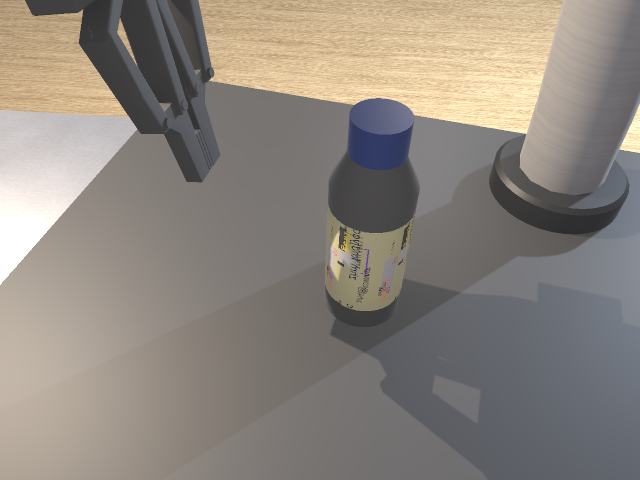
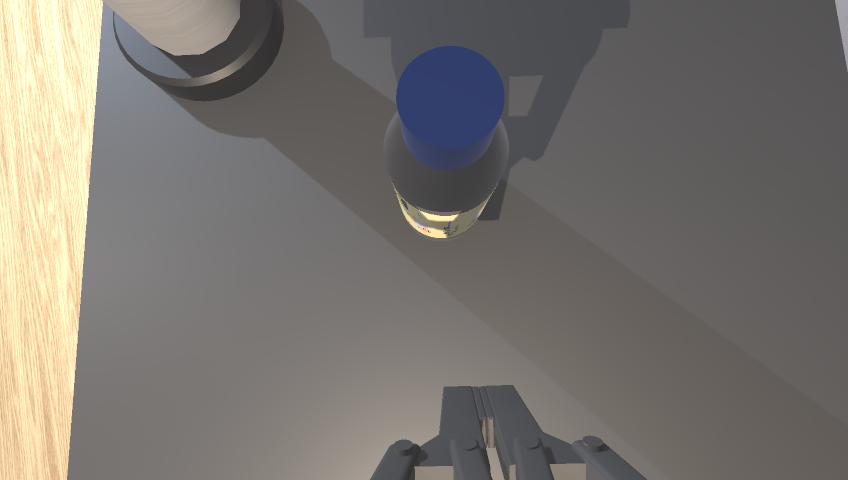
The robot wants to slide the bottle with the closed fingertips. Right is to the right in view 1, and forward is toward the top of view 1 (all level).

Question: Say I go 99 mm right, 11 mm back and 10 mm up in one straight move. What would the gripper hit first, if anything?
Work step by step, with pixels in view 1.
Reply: Path of the gripper's tip: [203, 167] to [406, 168]
Height above the table: 82 mm to 92 mm
After 61 mm, a finger hits the bottle at [332, 171].
Answer: The bottle
